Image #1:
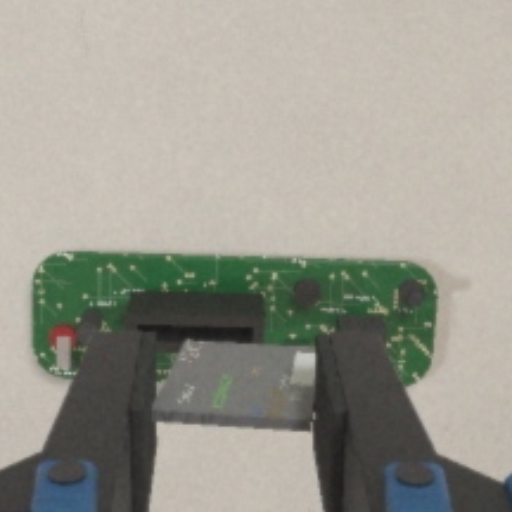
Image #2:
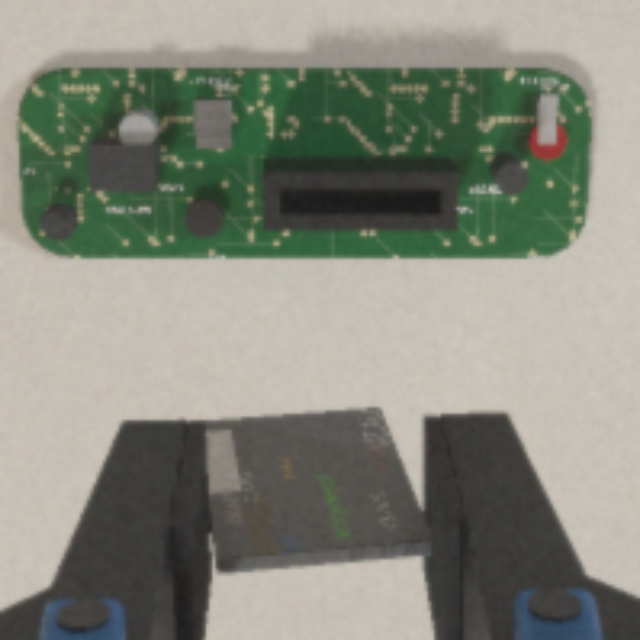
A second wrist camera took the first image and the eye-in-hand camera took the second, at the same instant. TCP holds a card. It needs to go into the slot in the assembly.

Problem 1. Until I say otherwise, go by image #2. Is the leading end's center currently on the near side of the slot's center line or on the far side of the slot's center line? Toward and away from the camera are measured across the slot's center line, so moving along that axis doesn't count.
far side

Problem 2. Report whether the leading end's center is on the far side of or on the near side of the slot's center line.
far side

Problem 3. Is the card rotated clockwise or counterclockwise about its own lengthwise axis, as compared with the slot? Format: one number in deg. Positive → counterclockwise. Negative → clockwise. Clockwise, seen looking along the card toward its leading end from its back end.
1

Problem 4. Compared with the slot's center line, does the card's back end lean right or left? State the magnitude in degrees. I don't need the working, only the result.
right, 7 degrees

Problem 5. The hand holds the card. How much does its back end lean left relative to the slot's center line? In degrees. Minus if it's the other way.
-7

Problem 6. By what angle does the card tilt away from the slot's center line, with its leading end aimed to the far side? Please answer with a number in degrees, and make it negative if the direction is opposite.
-6

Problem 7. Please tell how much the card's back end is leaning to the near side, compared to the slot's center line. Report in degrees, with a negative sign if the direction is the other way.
-6
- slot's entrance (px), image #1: [195, 334]
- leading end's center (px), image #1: [252, 349]
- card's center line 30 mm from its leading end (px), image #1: [231, 415]
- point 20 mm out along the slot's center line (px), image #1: [192, 375]
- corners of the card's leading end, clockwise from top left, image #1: [185, 339], [320, 347], [319, 358], [185, 351]
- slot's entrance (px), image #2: [360, 202]
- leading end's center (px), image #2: [289, 420]
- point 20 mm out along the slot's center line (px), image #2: [366, 233]
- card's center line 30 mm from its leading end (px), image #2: [323, 547]
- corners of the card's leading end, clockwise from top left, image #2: [197, 420], [380, 406], [380, 420], [198, 434]
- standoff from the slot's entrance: 46 mm
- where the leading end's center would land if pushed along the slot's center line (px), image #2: [291, 312]
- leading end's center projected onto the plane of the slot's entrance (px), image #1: [247, 258]

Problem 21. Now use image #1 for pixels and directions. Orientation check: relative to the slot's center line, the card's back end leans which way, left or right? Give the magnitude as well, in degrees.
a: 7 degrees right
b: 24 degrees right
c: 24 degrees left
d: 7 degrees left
d
